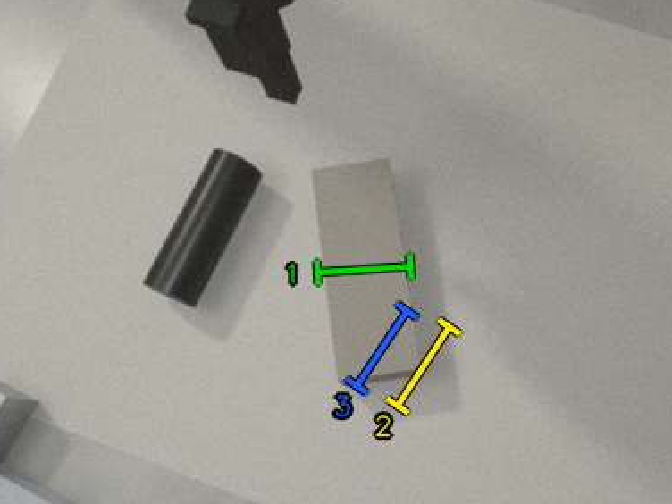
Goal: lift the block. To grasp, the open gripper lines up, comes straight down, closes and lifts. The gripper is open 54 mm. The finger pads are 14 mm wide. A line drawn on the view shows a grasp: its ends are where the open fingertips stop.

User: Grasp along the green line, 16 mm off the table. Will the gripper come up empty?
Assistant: No.
